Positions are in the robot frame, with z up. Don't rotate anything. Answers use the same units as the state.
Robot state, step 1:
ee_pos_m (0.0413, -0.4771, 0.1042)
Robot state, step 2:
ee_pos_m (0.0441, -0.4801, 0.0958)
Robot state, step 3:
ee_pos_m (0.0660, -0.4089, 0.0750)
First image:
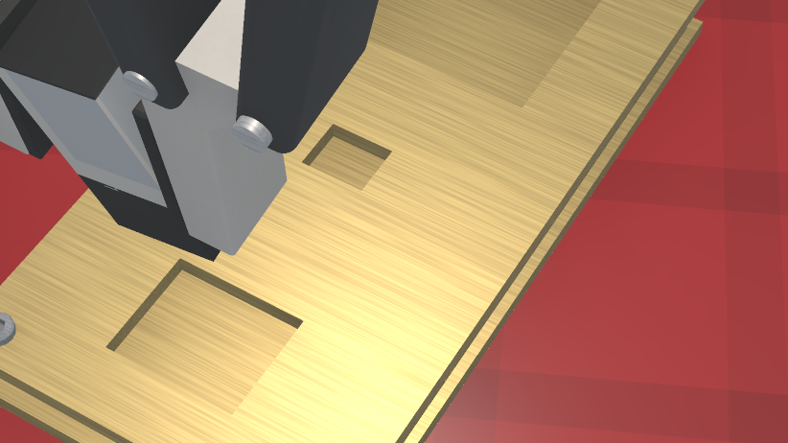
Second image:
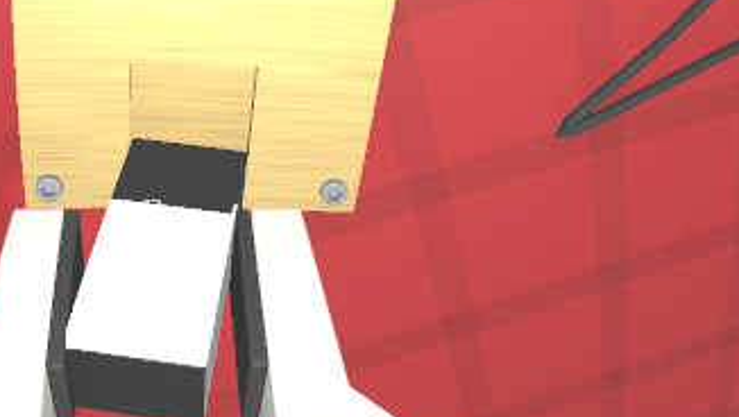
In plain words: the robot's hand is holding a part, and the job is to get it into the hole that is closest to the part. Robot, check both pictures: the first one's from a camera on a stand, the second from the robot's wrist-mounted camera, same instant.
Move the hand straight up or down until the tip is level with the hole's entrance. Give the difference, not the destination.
(0.0000, 0.0000, -0.0307)
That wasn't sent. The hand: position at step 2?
(0.0441, -0.4801, 0.0958)
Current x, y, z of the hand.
(0.0660, -0.4089, 0.0750)
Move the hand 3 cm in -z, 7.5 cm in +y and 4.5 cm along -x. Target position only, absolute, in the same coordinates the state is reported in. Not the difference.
(0.0210, -0.3339, 0.0450)
